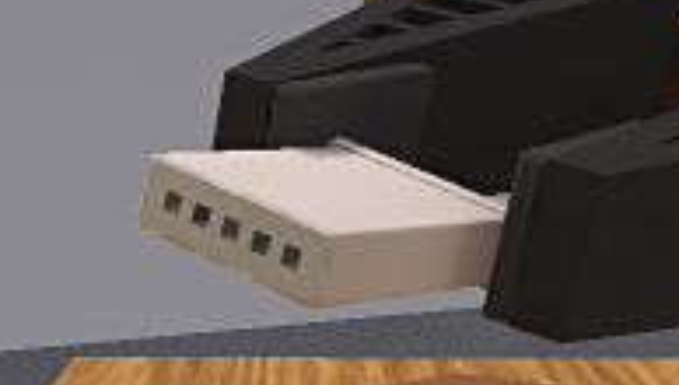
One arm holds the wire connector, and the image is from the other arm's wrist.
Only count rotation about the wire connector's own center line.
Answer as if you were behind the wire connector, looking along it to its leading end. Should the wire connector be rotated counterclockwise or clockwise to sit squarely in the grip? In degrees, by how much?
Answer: Clockwise, 4°
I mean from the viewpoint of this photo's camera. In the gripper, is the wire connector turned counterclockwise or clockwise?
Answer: Clockwise
